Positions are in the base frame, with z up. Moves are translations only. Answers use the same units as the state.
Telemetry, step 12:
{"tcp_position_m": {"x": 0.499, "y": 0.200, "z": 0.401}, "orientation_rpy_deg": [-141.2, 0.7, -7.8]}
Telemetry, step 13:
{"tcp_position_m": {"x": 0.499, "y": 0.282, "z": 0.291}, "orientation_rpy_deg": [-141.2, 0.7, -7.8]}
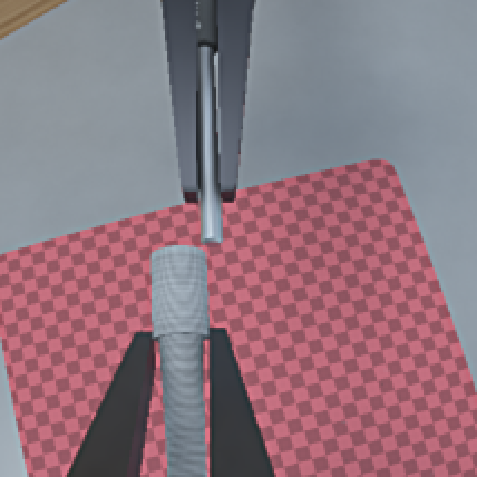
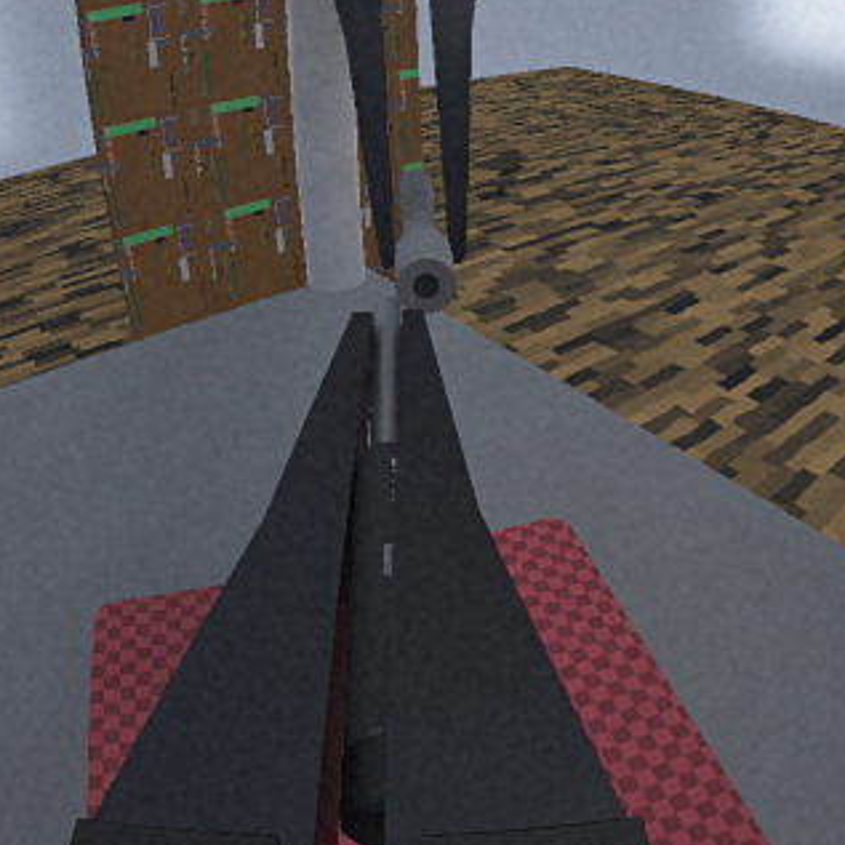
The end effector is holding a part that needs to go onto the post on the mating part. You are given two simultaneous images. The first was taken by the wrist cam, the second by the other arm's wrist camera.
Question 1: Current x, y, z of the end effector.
{"x": 0.499, "y": 0.282, "z": 0.291}
